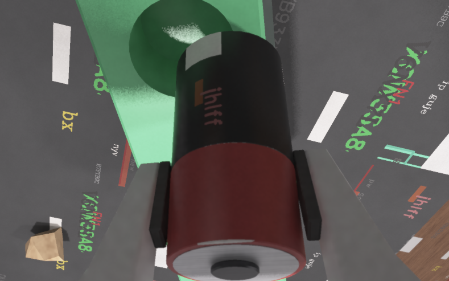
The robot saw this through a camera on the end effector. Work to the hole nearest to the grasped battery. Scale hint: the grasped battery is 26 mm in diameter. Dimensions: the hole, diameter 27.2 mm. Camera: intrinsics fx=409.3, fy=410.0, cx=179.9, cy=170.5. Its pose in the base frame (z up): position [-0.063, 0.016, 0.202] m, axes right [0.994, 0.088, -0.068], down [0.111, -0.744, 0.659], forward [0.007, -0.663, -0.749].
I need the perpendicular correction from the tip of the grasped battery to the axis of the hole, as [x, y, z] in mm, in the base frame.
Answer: [-12.1, 2.1, 0.0]
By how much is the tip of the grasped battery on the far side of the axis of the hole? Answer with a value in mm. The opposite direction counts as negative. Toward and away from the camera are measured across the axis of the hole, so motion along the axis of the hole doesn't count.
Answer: +3.1
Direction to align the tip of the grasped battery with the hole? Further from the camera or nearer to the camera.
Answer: nearer
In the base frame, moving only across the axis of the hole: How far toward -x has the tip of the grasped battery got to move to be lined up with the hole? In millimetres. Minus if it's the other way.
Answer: +12.1
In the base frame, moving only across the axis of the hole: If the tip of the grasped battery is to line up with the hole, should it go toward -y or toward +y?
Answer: +y
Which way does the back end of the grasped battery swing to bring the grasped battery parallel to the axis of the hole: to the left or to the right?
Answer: left
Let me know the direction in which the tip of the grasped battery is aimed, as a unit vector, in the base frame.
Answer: [-0.06, 0.30, -0.95]
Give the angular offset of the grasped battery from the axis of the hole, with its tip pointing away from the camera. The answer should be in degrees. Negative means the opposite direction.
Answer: -17.9
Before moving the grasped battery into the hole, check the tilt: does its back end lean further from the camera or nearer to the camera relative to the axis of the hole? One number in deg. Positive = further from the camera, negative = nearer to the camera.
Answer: +17.9
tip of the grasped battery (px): (228, 71)
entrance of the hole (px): (182, 51)
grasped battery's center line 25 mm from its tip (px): (231, 155)
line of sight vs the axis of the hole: 25.3°
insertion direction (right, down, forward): [0.07, -0.66, 0.75]
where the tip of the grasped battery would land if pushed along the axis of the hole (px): (228, 64)
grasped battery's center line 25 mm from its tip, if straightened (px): (230, 129)
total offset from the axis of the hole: 12.3 mm
